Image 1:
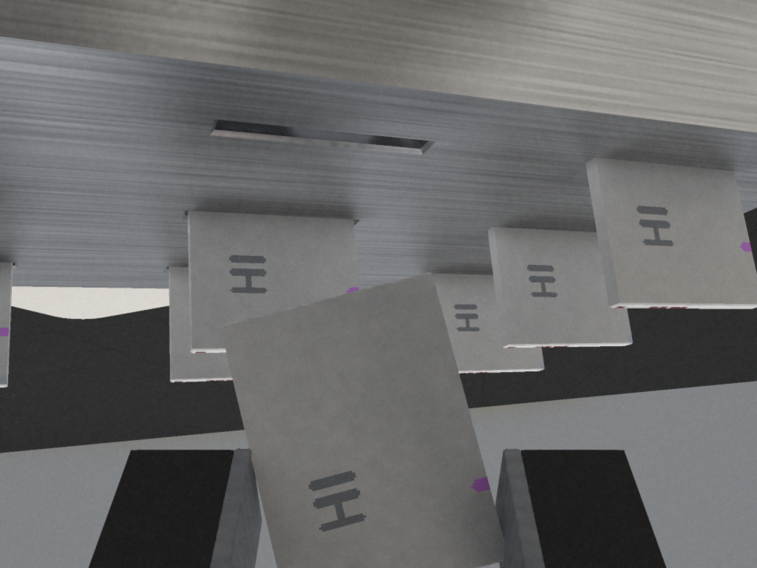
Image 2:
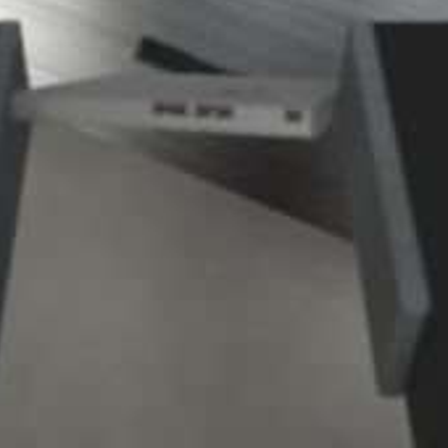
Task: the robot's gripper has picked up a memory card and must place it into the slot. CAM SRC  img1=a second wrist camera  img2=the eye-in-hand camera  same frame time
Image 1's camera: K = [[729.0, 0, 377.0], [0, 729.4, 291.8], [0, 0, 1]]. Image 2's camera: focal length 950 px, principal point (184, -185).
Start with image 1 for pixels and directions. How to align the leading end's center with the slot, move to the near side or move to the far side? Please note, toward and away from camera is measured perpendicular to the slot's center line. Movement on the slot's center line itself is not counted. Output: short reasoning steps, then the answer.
Leading end at (326, 299), slot at (326, 138)
Gap along the axis ≈ 17.7 mm
Pushed straight in, it lands at (317, 153)
Its miss has a component of 14.2 px to the far side
Scale that way ≈ 3.87 px/mm
Offset = 14.2 / 3.87 = 3.7 mm
Final answer: Near side
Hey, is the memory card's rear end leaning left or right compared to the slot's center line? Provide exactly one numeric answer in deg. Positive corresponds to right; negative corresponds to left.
10
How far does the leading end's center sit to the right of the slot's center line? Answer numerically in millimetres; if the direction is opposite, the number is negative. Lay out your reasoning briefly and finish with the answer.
Leading end at (326, 299), slot at (326, 138)
Gap along the axis ≈ 17.7 mm
Pushed straight in, it lands at (317, 153)
Its miss has a component of 10.8 px left
Scale that way ≈ 8.7 px/mm
Offset = 10.8 / 8.7 = 1.2 mm
Final answer: -1.2
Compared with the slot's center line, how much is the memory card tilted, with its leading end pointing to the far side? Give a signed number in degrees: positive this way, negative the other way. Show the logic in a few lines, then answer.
If it were straight, the memory card would be seen about 76° from end-on
It's seen about 83° from end-on
Its rear end leans 83 - 76 = 7° to the far side, so its leading end points to the near side
Final answer: -7
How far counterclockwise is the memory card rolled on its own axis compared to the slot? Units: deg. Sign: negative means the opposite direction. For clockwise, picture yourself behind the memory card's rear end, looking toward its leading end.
21
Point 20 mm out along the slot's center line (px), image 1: (339, 310)
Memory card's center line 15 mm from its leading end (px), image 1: (360, 431)
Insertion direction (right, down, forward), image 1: [-0.08, -0.97, 0.25]
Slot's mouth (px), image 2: (230, 85)
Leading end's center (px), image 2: (237, 86)
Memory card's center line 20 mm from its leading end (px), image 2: (191, 101)
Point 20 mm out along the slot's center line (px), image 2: (223, 125)
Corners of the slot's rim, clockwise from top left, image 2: (143, 38), (326, 112), (318, 133), (135, 58)
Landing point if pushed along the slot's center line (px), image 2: (241, 56)
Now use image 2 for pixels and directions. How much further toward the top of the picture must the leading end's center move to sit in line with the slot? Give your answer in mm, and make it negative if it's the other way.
-3.6
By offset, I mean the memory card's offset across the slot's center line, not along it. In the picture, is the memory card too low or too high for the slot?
It's too high in the picture.
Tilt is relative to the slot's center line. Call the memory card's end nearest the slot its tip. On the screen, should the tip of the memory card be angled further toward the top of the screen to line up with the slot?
Yes
